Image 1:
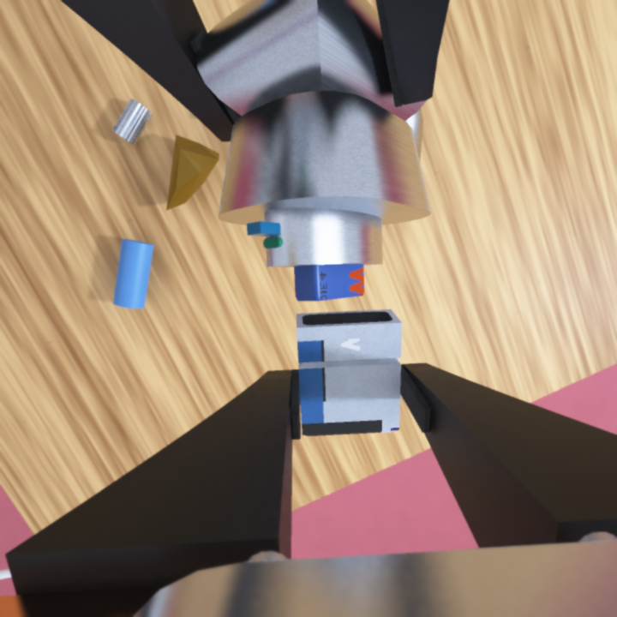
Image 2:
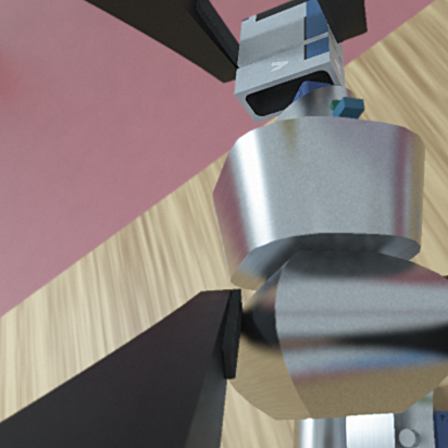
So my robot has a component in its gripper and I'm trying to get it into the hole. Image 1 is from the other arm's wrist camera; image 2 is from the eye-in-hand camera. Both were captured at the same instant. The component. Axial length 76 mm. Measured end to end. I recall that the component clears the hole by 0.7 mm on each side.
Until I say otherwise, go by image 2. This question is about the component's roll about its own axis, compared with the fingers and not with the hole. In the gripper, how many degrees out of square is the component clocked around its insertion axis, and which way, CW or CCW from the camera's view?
17° CW
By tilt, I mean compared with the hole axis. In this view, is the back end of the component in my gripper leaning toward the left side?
No
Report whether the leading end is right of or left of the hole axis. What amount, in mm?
Right, 4 mm
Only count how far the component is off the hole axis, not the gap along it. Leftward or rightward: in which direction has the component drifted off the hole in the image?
Rightward
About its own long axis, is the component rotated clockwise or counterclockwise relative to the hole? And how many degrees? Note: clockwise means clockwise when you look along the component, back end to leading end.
Counterclockwise, 49 degrees
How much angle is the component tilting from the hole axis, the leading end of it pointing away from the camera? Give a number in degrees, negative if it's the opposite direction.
-11
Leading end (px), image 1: (331, 298)
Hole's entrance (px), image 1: (346, 317)
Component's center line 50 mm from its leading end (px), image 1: (324, 112)
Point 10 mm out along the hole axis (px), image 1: (345, 283)
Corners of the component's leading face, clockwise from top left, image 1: (295, 301), (343, 295), (365, 295), (317, 301)
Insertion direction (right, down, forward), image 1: [0.04, 0.96, 0.28]
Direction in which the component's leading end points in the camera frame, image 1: [0.04, 1.00, 0.08]
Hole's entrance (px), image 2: (290, 94)
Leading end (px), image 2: (304, 107)
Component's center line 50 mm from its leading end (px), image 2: (321, 291)
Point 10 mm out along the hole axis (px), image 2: (289, 121)
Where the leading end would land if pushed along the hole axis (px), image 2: (304, 92)
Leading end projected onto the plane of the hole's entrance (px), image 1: (332, 317)
